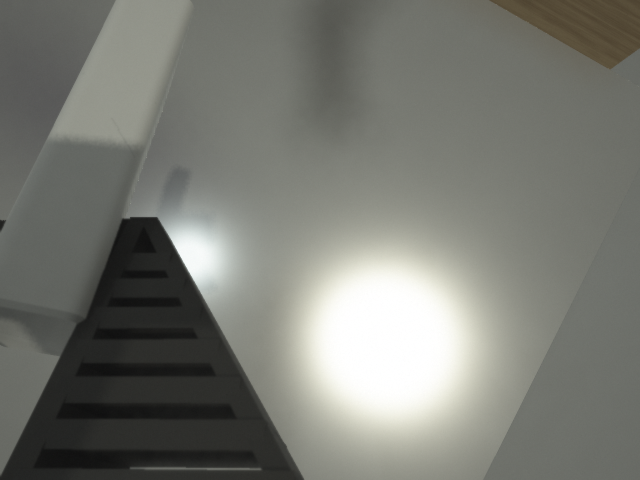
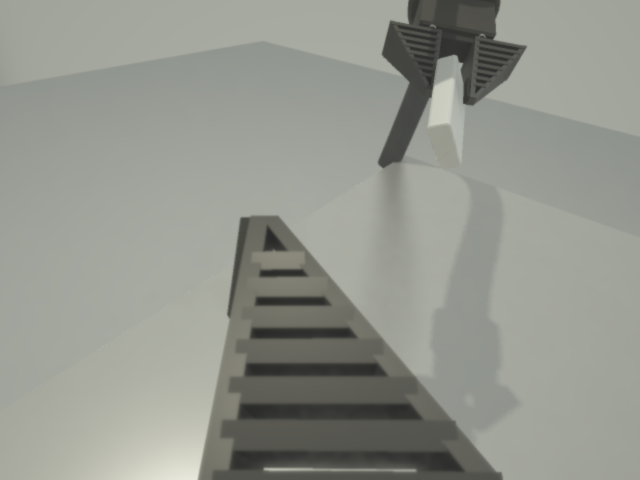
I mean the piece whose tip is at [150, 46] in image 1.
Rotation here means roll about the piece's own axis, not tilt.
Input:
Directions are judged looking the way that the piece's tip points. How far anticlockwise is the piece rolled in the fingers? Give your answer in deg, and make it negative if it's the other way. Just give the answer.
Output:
-31

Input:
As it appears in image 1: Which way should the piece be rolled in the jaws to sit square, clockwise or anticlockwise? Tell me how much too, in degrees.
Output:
31 degrees anticlockwise

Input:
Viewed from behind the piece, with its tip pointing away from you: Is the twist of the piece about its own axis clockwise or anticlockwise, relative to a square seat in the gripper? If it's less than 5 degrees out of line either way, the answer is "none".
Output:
clockwise

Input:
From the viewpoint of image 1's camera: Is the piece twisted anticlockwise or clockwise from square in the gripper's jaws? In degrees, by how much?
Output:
31 degrees clockwise
